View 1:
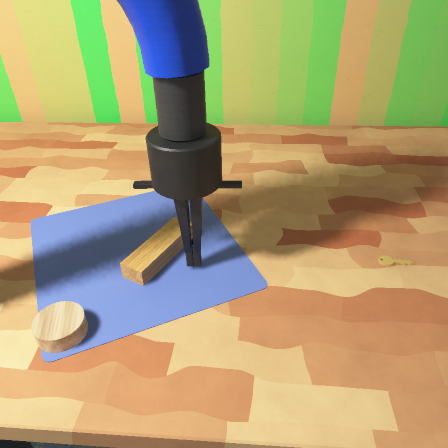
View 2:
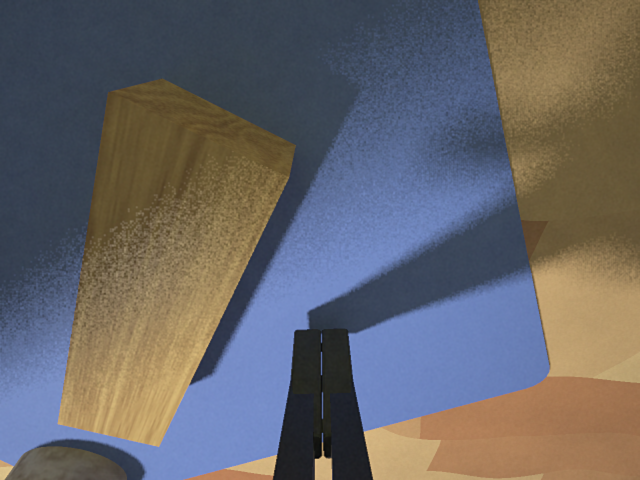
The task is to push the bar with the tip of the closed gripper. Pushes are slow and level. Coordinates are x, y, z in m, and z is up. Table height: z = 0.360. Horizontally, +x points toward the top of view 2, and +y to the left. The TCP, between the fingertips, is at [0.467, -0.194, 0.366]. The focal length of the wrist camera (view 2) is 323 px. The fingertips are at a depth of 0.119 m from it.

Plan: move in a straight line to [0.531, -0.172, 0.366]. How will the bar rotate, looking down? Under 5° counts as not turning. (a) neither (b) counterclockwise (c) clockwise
b

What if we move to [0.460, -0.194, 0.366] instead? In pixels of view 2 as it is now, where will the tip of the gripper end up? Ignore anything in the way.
[321, 352]

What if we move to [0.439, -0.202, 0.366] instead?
[341, 386]
